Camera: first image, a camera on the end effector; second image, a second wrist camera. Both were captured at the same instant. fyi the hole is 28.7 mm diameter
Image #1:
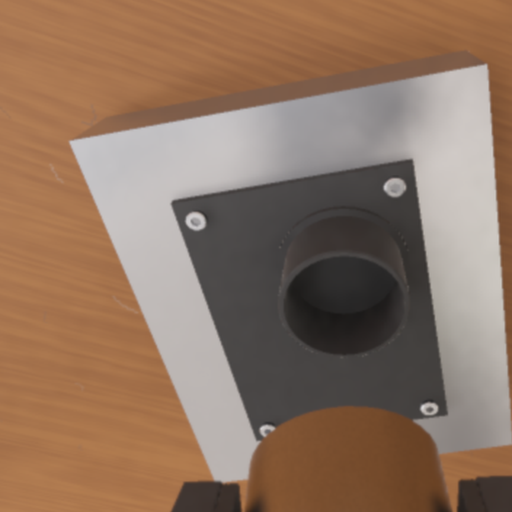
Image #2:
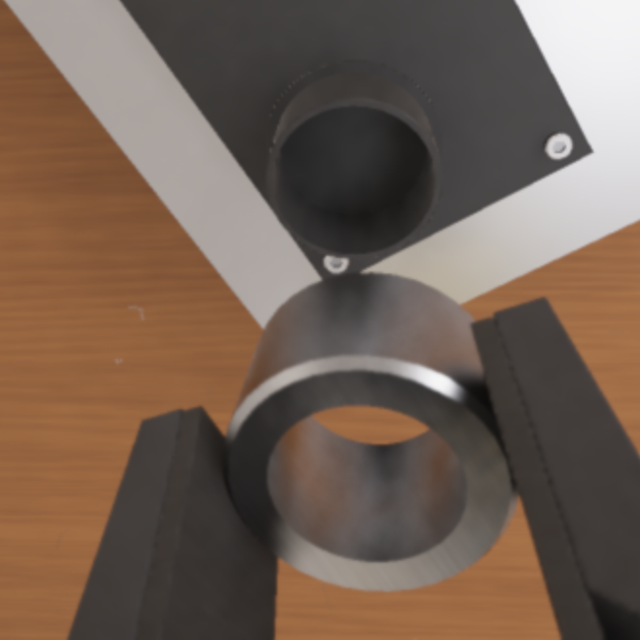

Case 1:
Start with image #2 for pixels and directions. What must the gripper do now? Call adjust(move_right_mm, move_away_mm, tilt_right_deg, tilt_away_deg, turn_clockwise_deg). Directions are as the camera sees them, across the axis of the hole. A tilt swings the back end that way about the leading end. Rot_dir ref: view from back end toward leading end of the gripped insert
adjust(-2.0, -4.9, 4, 3, 0)
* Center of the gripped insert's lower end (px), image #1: (345, 469)
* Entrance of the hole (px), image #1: (344, 308)
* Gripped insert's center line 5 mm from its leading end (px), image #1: (347, 504)
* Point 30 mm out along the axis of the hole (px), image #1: (345, 412)
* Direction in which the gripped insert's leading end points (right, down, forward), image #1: [-0.05, -0.48, 0.88]
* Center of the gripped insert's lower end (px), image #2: (373, 379)
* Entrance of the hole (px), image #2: (353, 183)
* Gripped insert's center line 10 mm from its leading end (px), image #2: (368, 440)
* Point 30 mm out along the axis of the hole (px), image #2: (354, 275)
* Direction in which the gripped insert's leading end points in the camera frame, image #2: [0.13, -0.34, 0.93]
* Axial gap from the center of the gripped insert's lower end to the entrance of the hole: 45.0 mm
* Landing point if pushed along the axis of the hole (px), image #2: (365, 208)
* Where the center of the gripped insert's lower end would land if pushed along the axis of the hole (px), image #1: (342, 289)
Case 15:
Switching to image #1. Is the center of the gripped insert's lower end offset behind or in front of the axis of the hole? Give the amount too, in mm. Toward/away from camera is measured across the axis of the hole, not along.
In front, 5.3 mm
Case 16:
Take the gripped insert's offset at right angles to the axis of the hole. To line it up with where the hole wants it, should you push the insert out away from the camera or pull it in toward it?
Push out
